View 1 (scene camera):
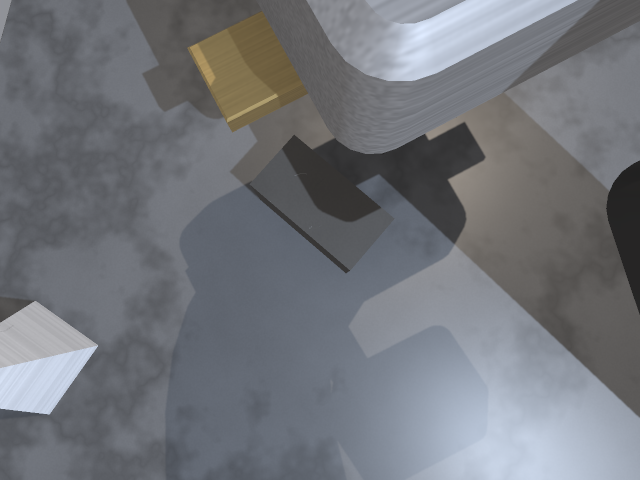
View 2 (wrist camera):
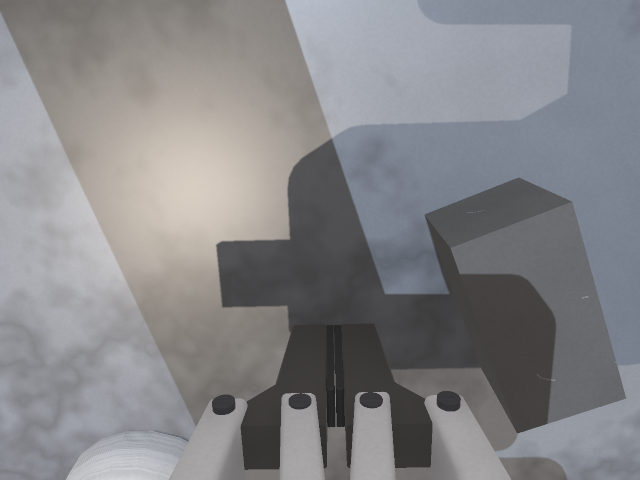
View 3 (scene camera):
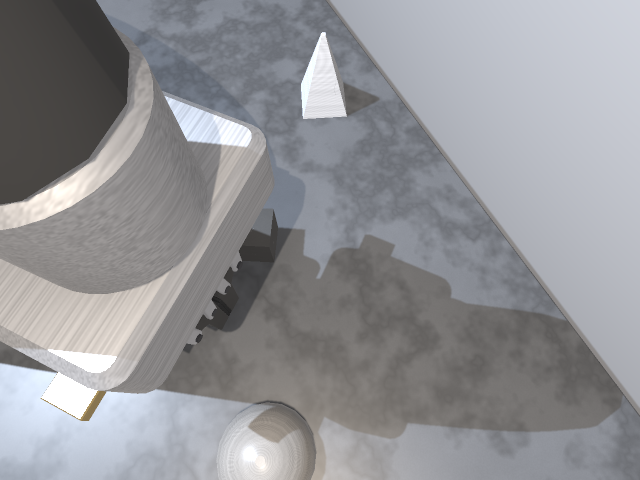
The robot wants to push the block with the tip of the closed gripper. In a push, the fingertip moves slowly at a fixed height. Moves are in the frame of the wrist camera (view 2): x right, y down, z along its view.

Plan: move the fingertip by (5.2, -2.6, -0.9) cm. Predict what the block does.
It slides, and turns clockwise by about 30° (seen from above).

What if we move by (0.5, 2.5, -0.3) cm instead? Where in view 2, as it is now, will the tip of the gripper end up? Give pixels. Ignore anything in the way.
(351, 436)

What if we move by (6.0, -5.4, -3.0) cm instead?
(615, 118)
